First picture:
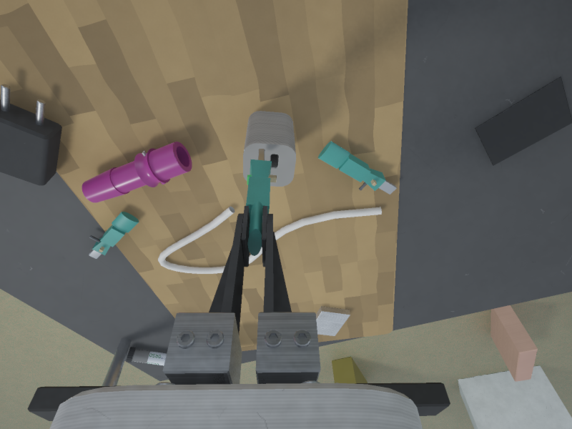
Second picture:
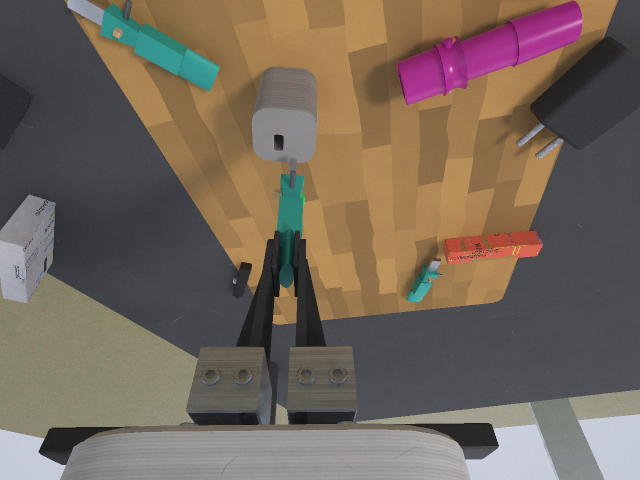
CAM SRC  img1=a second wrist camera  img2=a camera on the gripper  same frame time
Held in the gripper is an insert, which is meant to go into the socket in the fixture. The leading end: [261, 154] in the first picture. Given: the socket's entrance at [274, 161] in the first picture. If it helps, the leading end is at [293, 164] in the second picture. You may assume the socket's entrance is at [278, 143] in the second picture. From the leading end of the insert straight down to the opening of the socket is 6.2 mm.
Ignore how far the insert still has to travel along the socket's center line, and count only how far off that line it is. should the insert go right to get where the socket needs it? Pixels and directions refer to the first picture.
yes

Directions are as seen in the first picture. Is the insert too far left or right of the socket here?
left

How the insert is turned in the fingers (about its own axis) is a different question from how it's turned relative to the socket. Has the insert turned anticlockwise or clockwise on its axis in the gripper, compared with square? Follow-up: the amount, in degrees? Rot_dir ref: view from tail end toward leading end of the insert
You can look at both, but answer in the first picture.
Clockwise, 5°

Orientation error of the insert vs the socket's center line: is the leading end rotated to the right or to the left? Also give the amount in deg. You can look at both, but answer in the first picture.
0°

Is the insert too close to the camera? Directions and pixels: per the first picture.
Yes.

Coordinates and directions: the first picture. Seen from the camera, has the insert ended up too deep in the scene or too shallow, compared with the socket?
Too shallow

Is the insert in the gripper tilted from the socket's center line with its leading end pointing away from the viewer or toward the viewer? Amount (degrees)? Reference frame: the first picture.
0°
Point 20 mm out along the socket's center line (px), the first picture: [274, 180]
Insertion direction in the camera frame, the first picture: [-0.02, -0.66, 0.75]
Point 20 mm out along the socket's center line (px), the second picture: [275, 168]
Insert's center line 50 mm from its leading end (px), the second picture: [288, 238]
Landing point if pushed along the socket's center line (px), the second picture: [293, 157]
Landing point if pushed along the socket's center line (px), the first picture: [261, 149]

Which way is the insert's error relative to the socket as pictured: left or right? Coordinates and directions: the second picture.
Right
